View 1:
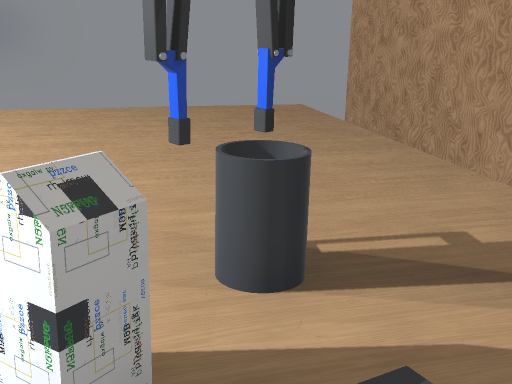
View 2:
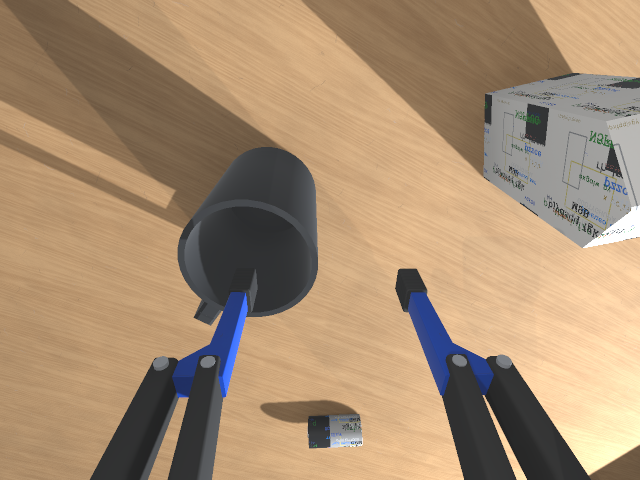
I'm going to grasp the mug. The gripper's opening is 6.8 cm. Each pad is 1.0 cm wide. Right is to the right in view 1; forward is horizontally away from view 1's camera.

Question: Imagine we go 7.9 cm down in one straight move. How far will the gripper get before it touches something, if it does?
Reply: All the way
